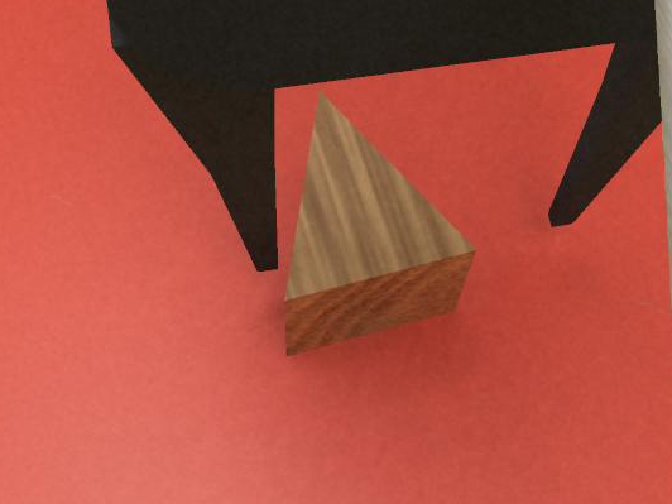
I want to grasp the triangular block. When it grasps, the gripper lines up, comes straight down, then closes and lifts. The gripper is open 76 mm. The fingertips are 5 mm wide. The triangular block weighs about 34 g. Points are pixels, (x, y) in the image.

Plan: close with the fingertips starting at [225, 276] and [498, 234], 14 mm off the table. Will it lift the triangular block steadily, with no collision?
Yes
